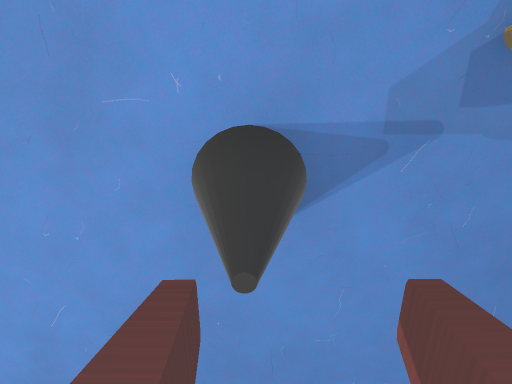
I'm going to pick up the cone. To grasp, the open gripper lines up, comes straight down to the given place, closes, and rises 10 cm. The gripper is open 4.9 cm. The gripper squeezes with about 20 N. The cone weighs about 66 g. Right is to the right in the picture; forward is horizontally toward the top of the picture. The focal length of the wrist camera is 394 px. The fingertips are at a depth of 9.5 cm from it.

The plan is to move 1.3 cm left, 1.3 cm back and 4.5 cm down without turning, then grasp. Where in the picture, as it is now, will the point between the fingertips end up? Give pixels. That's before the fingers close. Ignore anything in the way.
(248, 249)

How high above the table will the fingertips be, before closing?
5.6 cm

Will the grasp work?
Yes.
